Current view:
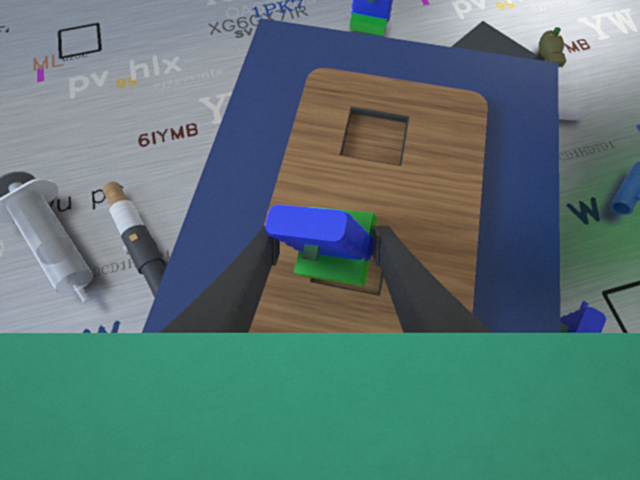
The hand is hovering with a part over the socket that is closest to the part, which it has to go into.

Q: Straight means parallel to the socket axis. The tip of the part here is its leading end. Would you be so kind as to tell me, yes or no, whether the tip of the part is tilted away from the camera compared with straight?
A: Yes
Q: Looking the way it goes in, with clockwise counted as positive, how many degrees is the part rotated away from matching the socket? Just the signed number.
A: +2
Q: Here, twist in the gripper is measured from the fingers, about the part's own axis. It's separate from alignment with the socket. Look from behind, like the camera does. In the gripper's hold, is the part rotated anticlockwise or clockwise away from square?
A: It's rotated clockwise by 12 degrees.
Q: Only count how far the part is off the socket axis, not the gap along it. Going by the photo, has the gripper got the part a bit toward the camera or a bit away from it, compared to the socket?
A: A bit toward the camera, 1.3 mm.
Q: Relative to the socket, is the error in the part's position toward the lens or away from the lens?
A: Toward the lens
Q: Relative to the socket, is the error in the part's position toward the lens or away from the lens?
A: Toward the lens
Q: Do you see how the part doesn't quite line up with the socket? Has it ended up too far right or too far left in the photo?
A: It's ended up too far left.
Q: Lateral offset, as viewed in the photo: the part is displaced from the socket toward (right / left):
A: Left
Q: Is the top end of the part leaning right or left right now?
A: Left
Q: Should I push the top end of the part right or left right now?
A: Right
